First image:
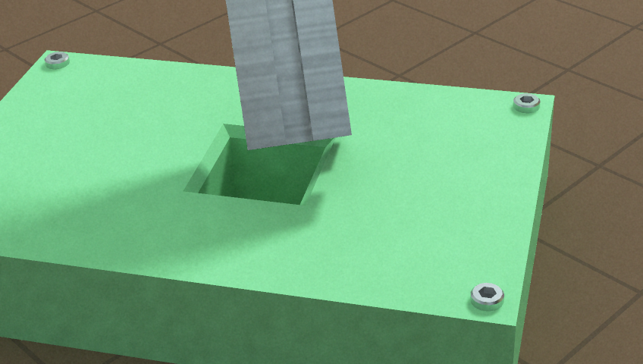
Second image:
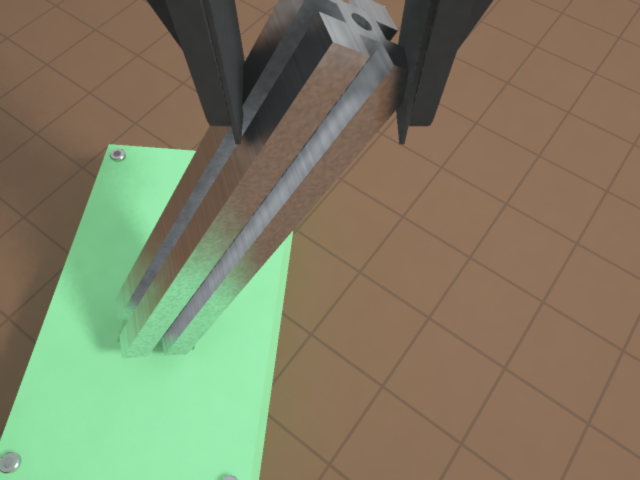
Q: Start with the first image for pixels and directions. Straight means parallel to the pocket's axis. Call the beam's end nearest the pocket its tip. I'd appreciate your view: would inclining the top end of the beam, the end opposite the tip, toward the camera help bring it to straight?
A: Yes

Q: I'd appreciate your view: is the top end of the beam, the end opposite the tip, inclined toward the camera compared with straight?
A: No

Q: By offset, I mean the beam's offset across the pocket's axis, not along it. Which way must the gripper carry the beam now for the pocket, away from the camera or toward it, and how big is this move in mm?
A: Away from the camera, 3.1 mm.

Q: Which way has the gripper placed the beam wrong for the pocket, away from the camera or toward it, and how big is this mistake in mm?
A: Toward the camera, 3.1 mm.

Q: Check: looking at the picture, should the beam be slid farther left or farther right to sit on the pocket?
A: Farther left

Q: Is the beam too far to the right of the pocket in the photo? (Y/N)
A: Y

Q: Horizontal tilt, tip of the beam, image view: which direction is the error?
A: Right
